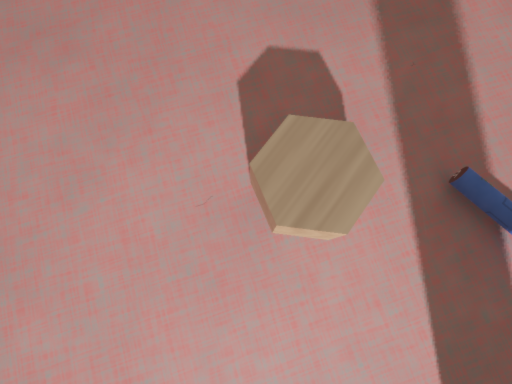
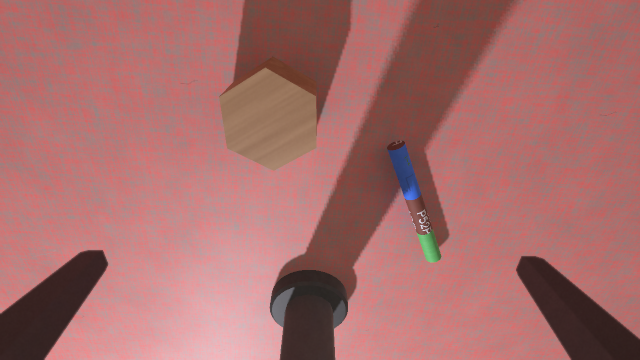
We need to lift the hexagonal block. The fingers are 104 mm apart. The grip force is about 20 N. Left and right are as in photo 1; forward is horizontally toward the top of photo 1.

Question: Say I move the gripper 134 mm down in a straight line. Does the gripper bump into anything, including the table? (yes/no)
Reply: no
